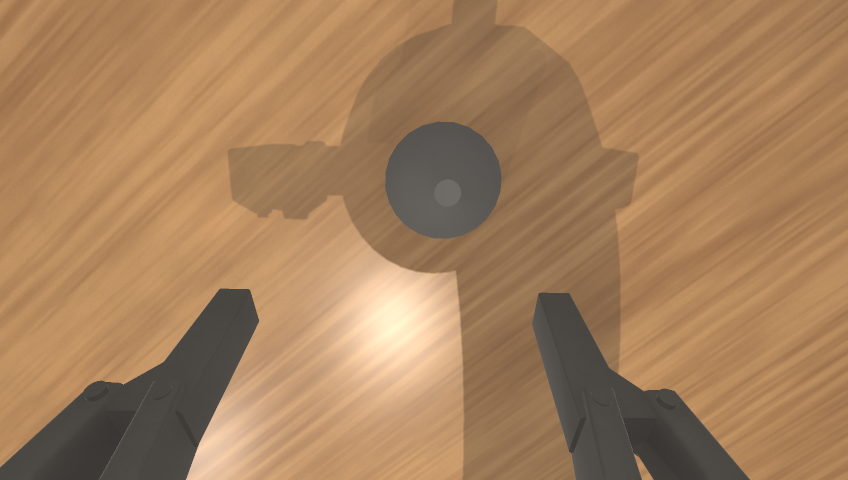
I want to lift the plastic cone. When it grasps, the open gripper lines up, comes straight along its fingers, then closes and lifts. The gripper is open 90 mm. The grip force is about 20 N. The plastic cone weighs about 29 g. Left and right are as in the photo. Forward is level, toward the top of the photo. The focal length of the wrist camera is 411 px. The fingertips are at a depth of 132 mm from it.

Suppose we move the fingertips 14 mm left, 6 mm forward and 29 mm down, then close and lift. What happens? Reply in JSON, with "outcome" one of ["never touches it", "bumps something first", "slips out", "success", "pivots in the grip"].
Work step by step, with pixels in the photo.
Open fingertips: [248, 262] and [481, 265]
Their height above the table: 26 mm
Way in: clear.
Between the pads: nothing. They close 14 mm short of it.
Answer: {"outcome": "never touches it"}

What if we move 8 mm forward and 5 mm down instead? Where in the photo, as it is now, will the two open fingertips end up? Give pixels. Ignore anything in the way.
[258, 278] and [532, 282]

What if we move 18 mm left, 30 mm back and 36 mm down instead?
[253, 340] and [465, 343]
